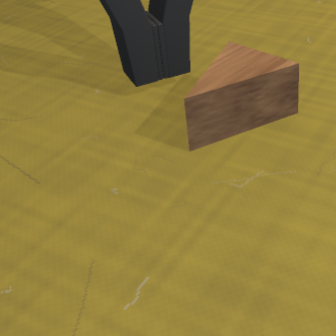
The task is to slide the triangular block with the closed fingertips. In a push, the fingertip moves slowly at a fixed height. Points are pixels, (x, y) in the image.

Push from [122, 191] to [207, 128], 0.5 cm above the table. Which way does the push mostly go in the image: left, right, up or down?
right

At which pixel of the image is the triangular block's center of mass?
[240, 91]

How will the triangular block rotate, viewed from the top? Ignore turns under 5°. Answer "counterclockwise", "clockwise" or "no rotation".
no rotation
